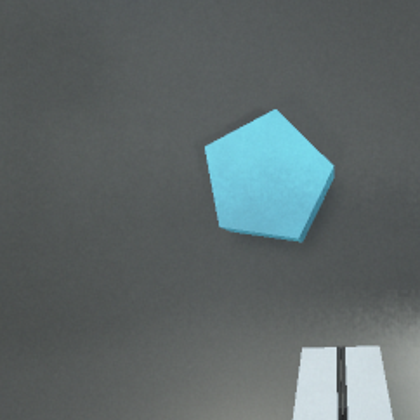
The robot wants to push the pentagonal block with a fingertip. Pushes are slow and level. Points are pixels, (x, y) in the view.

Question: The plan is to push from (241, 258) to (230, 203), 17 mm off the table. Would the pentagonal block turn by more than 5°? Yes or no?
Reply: Yes
